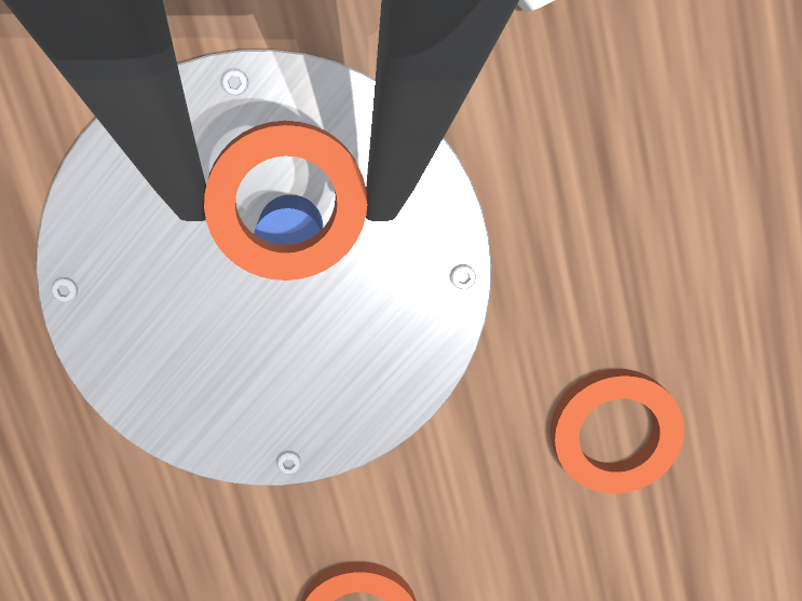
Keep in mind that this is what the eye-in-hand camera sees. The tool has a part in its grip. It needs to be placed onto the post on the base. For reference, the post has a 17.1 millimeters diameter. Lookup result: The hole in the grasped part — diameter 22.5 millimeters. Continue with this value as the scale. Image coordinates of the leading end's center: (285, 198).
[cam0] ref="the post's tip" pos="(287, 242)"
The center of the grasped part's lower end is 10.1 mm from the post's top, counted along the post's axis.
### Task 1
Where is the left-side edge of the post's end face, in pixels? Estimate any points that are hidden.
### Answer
(252, 242)
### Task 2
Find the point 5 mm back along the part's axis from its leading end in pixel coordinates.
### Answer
(286, 205)
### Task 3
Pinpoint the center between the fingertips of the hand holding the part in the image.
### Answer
(287, 210)
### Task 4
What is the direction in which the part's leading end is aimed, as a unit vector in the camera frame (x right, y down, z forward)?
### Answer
[-0.08, -0.34, 0.94]
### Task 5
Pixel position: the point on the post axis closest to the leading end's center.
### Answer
(285, 253)
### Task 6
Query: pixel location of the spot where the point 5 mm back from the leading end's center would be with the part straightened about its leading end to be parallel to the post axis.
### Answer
(284, 202)
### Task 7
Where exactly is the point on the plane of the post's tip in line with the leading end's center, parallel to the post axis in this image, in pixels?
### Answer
(287, 190)
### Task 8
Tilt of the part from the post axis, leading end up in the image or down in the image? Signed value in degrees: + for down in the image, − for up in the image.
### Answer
-6.4
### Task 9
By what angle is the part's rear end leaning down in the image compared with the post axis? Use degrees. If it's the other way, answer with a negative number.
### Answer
+6.4
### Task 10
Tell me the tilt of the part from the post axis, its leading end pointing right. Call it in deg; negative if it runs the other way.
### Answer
-4.5
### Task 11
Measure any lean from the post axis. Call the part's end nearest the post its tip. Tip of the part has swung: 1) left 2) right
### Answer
1
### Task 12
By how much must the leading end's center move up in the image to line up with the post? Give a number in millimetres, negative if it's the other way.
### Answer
-13
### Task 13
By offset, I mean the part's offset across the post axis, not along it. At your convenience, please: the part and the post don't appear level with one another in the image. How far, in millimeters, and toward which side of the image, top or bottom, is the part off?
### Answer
Toward the top, 13 mm
